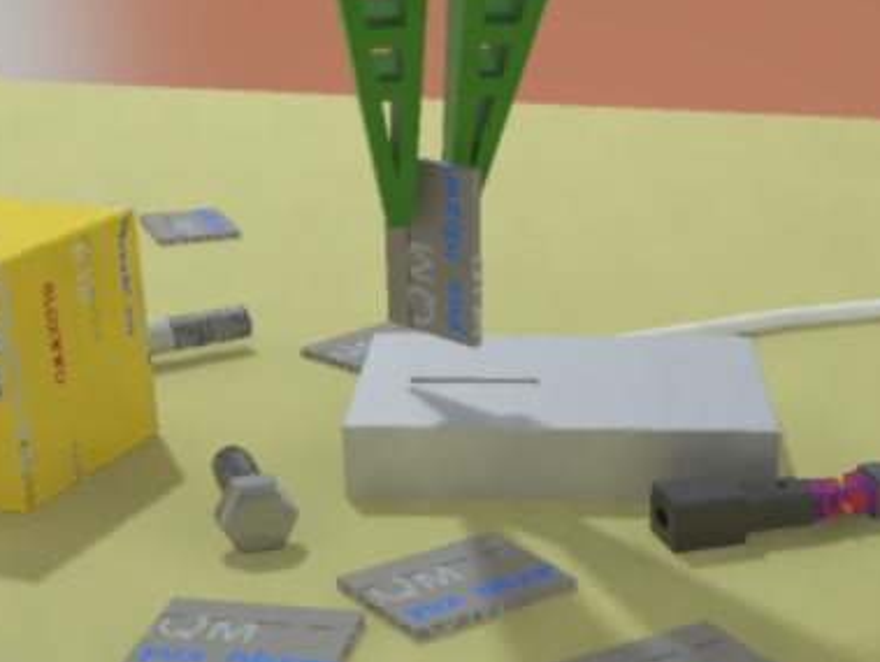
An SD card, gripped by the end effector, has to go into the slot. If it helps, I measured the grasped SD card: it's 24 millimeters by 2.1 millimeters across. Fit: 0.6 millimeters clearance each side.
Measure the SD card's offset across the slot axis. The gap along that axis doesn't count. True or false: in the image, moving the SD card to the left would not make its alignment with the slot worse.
False
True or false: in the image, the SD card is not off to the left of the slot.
False
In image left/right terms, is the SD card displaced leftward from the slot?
Yes
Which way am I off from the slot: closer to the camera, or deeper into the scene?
Closer to the camera.
